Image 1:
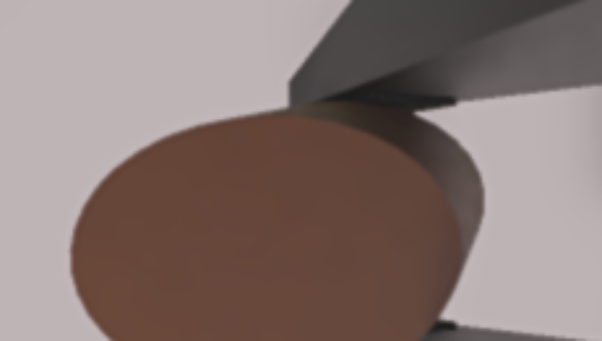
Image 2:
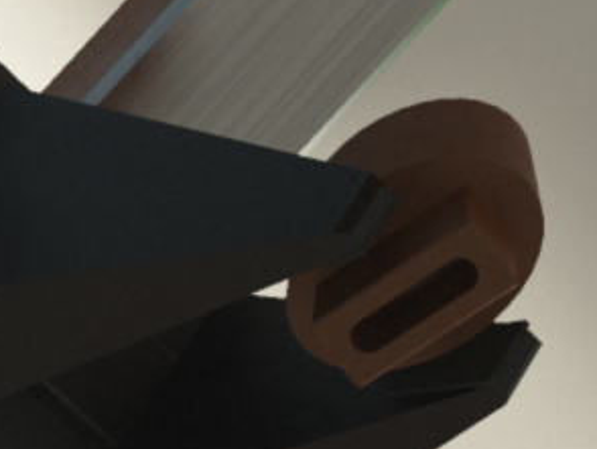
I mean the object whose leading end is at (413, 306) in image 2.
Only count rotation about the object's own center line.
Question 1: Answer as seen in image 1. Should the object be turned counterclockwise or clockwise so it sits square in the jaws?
clockwise
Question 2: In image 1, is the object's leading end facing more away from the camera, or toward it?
away
